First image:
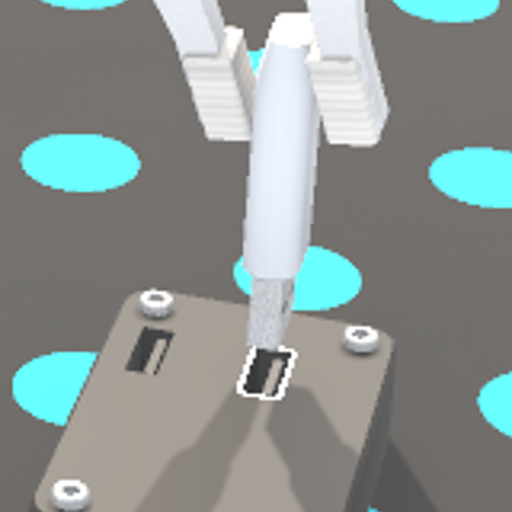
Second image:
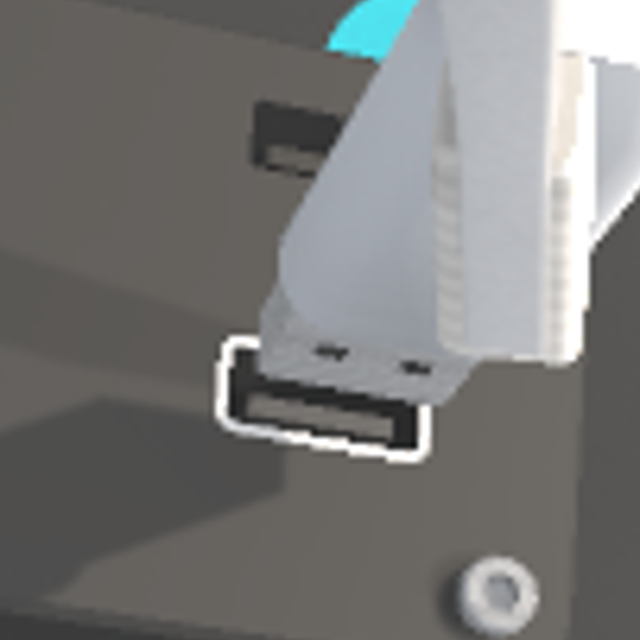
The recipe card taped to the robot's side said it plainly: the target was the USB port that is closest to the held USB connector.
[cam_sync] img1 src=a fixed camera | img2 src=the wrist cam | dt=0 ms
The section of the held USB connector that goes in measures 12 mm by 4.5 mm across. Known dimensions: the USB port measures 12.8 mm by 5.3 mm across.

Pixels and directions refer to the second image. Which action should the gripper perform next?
It's lined up and straight, so guide it straight in.
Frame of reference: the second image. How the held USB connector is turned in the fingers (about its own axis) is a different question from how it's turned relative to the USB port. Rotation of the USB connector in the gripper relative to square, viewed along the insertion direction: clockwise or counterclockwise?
Counterclockwise
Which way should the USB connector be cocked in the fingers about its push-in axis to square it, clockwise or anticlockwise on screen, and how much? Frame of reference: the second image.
clockwise, 7°
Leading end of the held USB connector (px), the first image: (270, 328)
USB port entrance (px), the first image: (266, 371)
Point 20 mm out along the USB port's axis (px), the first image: (275, 253)
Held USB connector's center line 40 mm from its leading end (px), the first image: (289, 82)
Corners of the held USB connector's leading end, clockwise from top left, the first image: (262, 304), (293, 310), (277, 352), (246, 347)
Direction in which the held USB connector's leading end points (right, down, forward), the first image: [-0.01, 0.90, 0.43]
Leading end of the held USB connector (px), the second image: (352, 358)
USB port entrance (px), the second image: (325, 399)
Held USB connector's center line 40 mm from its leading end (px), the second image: (547, 76)
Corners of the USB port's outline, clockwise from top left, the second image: (231, 343), (423, 378), (418, 454), (225, 421)
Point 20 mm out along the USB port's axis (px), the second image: (404, 282)
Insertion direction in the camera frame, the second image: [-0.36, 0.17, 0.92]
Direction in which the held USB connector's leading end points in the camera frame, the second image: [-0.36, 0.17, 0.92]
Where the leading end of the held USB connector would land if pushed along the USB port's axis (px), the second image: (325, 399)
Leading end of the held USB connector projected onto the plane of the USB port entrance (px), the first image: (266, 371)
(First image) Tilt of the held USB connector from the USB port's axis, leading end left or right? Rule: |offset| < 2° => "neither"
neither
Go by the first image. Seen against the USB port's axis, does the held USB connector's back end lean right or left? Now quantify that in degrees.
0°
